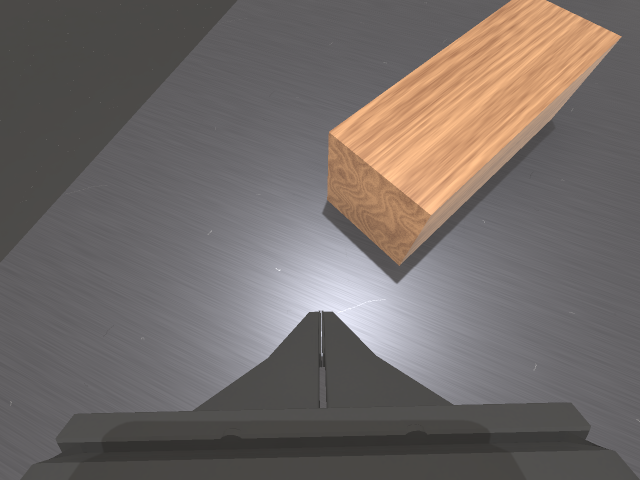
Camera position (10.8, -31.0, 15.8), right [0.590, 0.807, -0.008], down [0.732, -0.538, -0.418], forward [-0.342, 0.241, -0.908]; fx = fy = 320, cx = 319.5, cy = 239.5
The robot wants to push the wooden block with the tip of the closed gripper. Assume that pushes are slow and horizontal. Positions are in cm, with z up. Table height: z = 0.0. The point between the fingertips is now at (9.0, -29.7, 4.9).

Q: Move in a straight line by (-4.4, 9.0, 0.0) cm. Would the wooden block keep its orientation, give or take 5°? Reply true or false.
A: false

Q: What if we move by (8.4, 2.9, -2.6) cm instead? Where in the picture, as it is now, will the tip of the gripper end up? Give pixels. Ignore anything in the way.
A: (532, 479)

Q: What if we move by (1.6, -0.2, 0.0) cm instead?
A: (345, 360)
